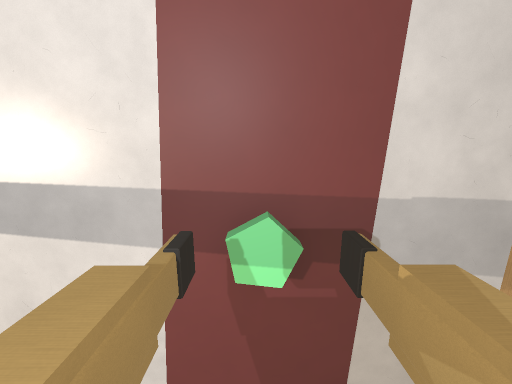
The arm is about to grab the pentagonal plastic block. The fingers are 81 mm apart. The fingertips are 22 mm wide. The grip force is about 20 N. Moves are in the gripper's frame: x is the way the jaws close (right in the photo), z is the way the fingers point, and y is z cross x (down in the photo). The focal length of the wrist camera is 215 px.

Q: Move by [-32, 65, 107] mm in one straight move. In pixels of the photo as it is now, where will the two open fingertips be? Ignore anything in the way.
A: [195, 261] and [268, 260]

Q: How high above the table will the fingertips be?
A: 3 mm

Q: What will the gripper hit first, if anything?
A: The pentagonal plastic block
